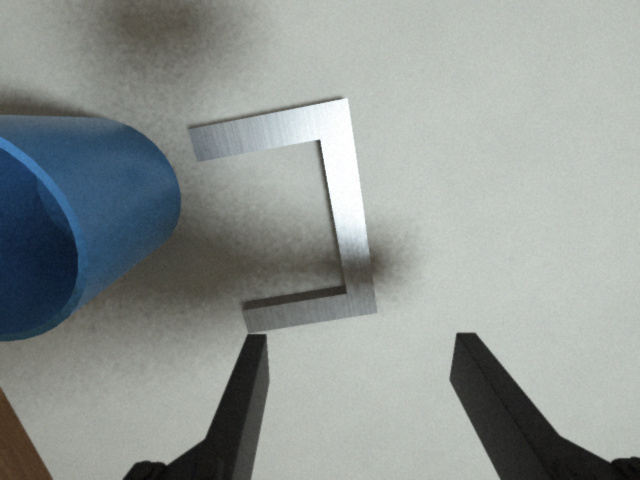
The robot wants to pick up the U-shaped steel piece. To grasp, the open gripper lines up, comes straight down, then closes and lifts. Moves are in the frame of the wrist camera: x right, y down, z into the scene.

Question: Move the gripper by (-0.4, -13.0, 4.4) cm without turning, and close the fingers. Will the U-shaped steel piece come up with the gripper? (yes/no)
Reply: no

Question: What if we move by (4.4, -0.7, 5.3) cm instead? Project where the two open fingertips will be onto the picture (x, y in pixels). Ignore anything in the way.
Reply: (361, 312) and (494, 312)

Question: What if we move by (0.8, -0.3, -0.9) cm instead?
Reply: (284, 360) and (481, 358)

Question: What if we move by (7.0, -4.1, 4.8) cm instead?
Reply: (408, 253) and (544, 253)

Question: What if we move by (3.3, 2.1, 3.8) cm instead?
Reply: (342, 373) and (487, 372)

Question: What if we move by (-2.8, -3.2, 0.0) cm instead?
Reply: (199, 279) and (383, 278)

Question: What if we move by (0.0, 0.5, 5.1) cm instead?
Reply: (282, 335) and (416, 334)

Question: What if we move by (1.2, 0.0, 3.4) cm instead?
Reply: (302, 334) and (449, 333)
